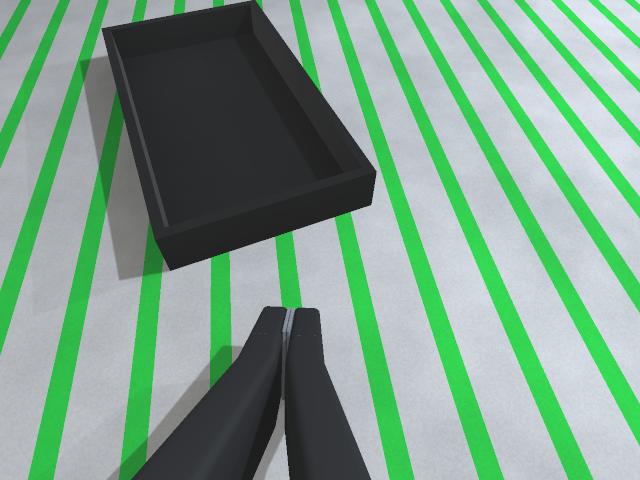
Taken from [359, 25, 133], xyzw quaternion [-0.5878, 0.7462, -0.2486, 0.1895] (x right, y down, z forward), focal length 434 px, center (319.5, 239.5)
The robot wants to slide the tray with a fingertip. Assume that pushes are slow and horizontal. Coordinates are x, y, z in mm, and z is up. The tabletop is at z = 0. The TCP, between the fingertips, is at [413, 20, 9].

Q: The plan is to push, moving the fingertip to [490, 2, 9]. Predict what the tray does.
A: It slides, and turns counterclockwise by about 10° (seen from above).

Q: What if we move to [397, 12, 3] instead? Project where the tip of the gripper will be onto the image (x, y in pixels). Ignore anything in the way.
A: [329, 391]
